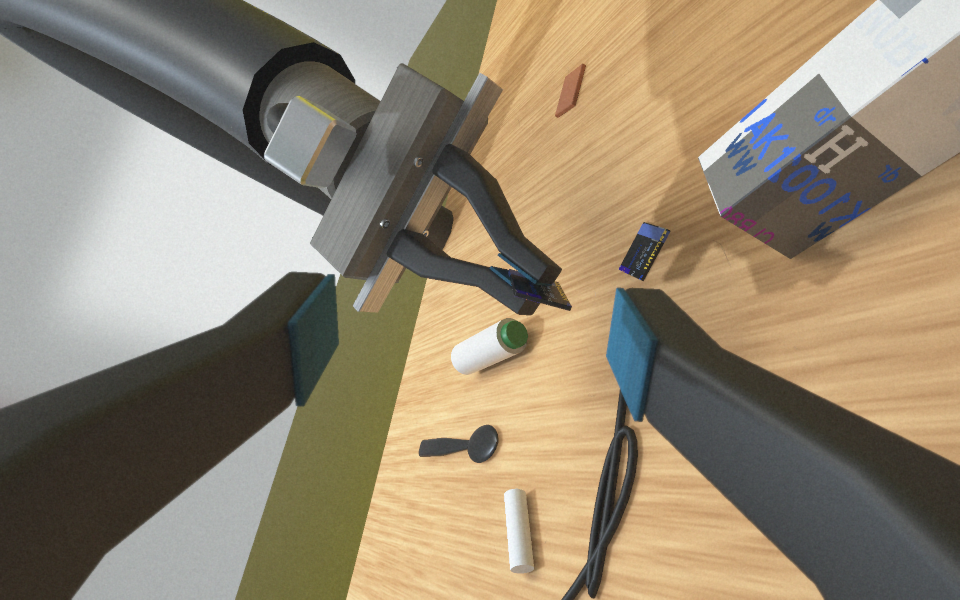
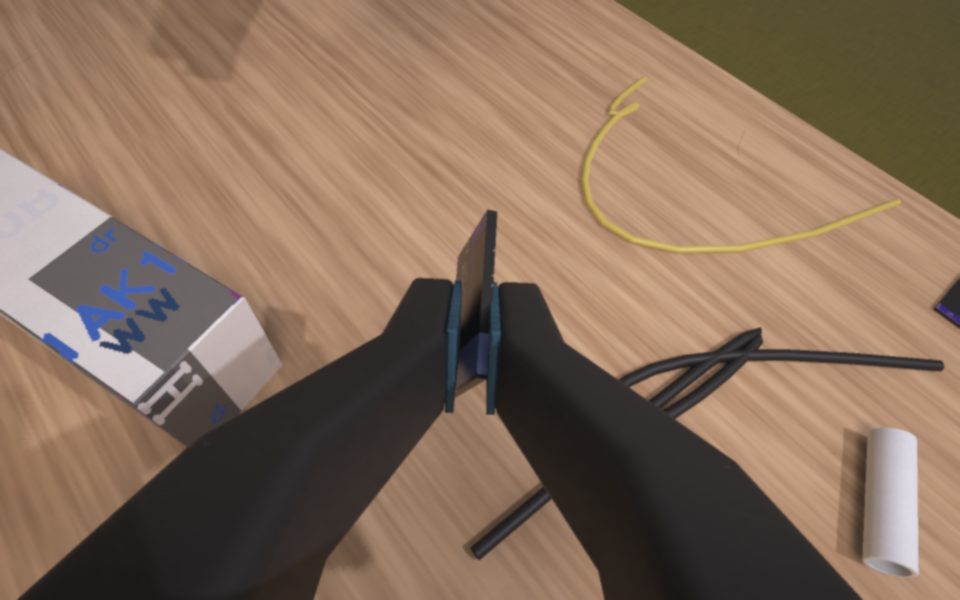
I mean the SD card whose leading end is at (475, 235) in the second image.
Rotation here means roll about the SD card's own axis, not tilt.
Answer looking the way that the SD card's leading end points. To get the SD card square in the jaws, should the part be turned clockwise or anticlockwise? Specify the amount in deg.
14.1° anticlockwise
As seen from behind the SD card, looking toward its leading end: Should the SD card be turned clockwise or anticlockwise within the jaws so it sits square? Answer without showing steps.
Anticlockwise
